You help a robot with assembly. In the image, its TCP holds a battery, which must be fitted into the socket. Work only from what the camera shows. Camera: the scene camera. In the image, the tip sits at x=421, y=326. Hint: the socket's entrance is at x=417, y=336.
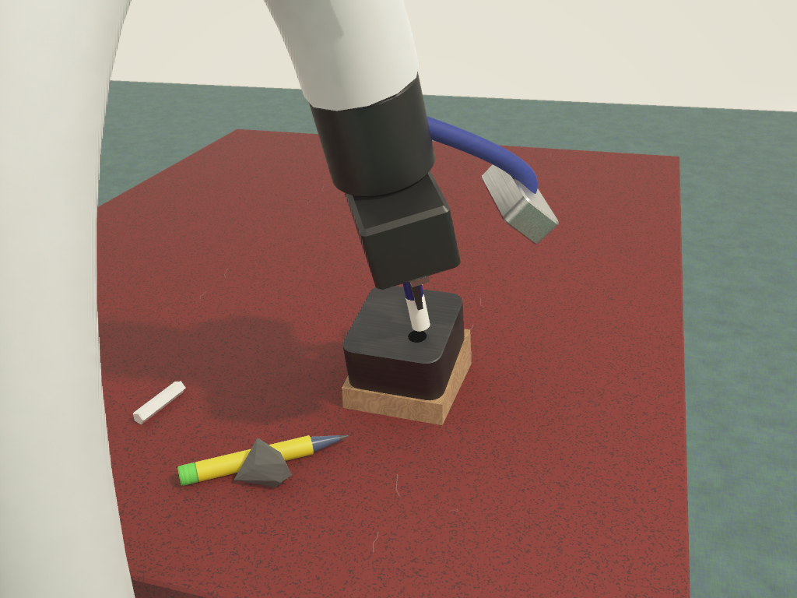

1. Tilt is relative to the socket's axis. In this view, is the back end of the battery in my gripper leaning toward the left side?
Yes

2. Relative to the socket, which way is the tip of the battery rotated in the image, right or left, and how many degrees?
Right, 5 degrees

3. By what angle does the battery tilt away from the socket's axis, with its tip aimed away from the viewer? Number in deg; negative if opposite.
-5

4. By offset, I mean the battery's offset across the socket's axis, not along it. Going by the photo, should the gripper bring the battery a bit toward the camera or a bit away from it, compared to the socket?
A bit toward the camera, 3.0 mm.
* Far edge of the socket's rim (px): x=416, y=330
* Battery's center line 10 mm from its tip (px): x=419, y=315
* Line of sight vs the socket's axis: 49°
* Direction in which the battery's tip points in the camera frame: [0.18, 0.82, 0.54]
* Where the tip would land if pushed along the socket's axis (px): x=421, y=333
